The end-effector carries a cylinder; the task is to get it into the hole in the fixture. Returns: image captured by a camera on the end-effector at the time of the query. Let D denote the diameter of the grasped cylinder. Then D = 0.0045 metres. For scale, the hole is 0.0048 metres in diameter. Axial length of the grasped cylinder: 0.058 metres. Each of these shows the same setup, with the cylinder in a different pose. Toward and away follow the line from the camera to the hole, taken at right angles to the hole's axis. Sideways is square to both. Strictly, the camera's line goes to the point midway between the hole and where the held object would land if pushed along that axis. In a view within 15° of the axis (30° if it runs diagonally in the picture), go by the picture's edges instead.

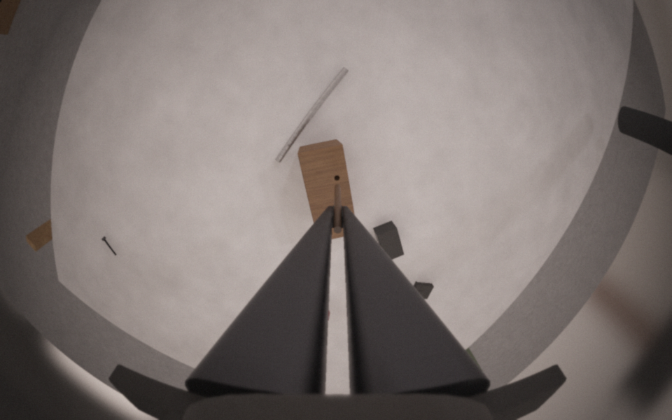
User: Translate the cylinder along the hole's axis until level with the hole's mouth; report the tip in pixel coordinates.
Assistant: (334, 179)
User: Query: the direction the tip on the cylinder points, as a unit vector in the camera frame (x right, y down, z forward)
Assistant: [0.00, -0.49, 0.87]

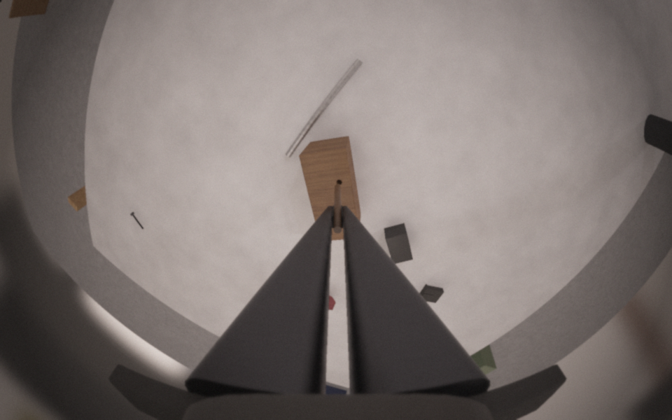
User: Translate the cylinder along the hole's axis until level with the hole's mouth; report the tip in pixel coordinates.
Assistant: (339, 180)
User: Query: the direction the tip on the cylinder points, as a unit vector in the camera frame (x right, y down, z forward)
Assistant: [0.00, -0.49, 0.87]

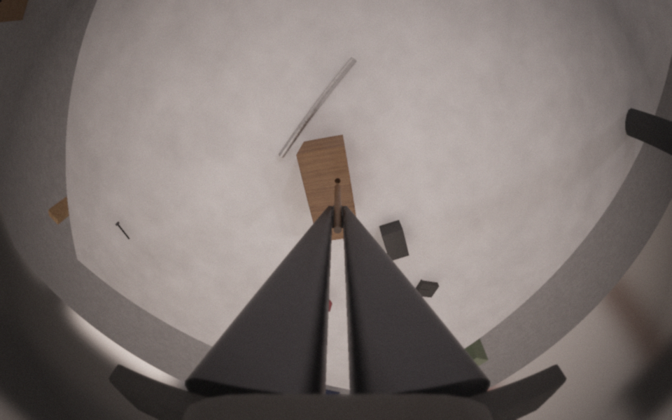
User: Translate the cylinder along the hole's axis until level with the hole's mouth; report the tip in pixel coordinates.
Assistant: (337, 180)
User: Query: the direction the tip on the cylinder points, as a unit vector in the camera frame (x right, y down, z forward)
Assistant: [0.00, -0.49, 0.87]

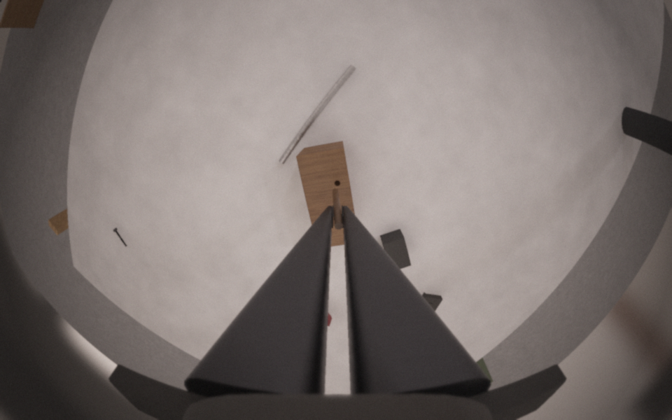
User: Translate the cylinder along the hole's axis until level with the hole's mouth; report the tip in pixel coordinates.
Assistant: (335, 187)
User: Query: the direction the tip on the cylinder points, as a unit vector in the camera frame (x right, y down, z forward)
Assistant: [-0.04, -0.39, 0.92]

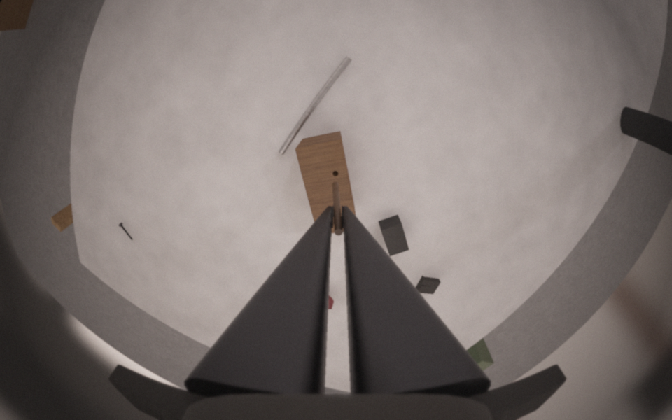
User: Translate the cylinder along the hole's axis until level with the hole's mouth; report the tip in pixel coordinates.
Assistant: (335, 175)
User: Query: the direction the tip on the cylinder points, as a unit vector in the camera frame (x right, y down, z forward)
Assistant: [-0.04, -0.54, 0.84]

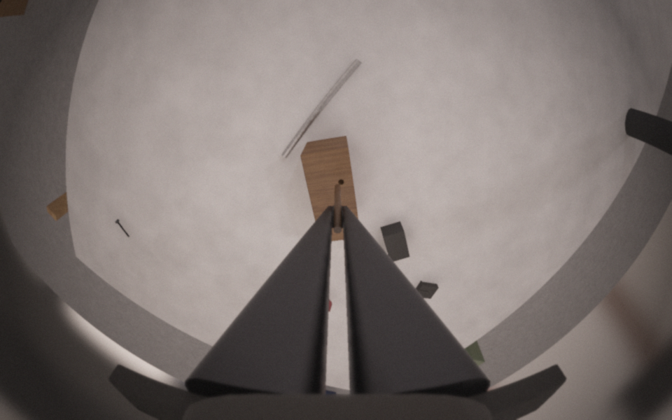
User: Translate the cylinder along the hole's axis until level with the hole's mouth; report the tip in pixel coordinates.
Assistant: (337, 180)
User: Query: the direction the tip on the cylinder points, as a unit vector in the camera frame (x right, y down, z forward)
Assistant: [0.00, -0.49, 0.87]

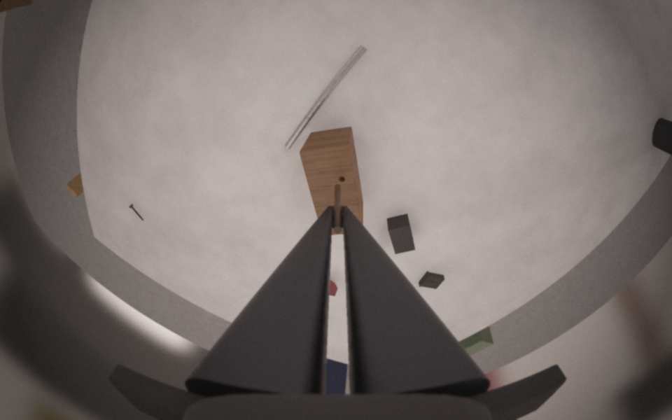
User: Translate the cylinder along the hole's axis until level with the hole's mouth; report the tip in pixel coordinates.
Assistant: (338, 181)
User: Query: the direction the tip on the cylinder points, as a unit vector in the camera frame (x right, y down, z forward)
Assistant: [0.00, -0.49, 0.87]
